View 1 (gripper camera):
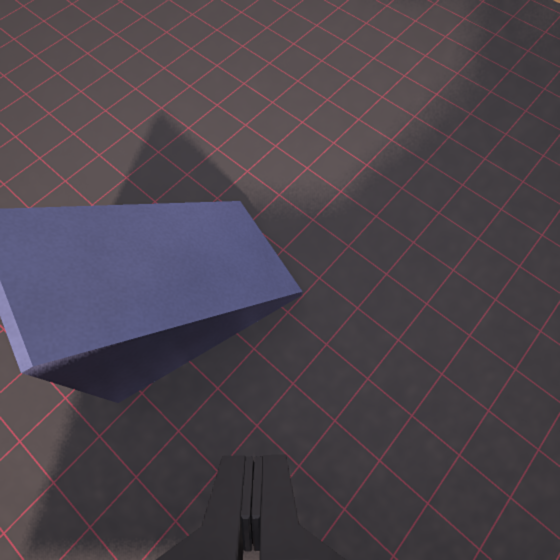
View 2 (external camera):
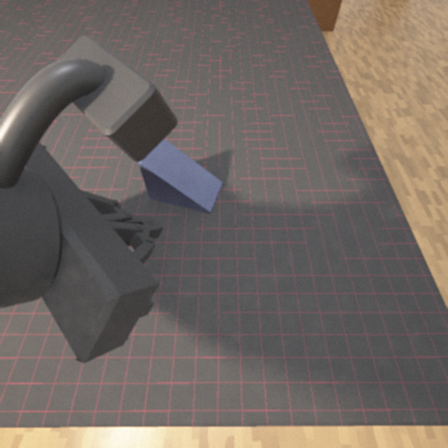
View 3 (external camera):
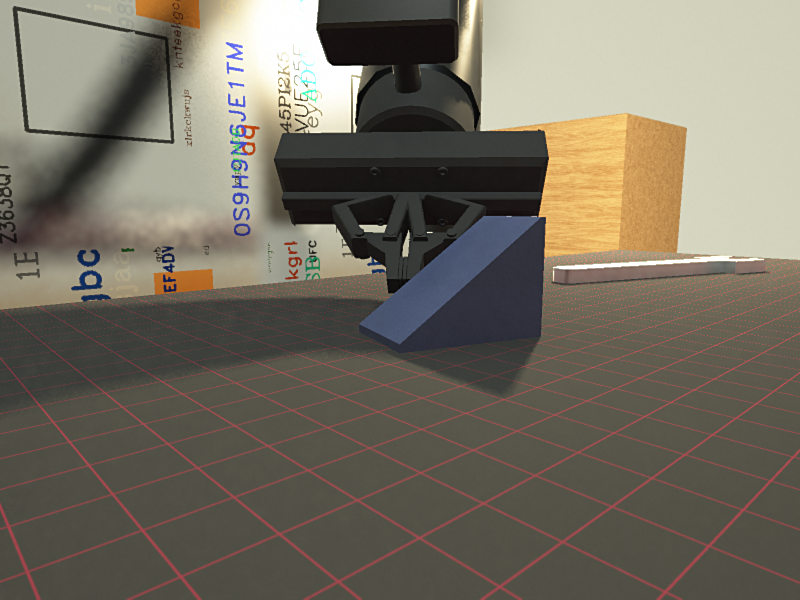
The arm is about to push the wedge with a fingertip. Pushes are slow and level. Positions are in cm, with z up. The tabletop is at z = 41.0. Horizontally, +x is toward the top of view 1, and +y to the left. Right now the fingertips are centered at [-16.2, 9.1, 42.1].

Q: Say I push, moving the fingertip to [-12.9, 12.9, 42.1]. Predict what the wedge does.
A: It slides, and turns clockwise by about 30° (seen from above).

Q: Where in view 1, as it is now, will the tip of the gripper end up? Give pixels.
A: [110, 326]

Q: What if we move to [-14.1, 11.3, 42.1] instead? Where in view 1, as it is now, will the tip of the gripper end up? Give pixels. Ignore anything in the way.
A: [167, 375]

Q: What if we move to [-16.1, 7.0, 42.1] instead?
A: [352, 469]
